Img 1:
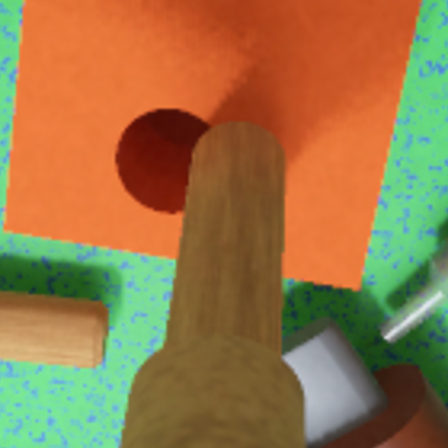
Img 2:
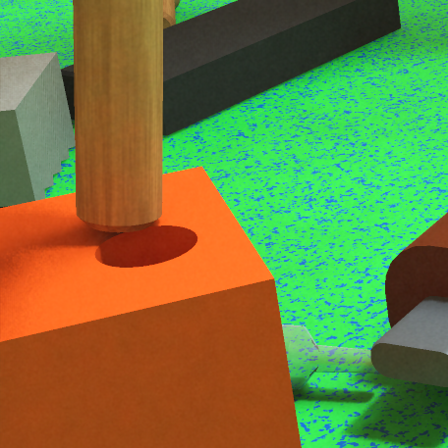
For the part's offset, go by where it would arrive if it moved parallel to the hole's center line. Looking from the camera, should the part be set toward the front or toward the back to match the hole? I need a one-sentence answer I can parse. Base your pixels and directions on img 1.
It should be set toward the back.
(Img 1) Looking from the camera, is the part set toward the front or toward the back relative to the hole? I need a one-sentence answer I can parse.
It is set toward the front.
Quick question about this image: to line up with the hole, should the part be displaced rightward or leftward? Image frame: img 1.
It should be displaced leftward.
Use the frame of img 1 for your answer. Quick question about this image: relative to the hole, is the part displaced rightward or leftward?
It's displaced rightward.
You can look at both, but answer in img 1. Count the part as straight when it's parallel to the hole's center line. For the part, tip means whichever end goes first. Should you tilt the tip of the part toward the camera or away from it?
away
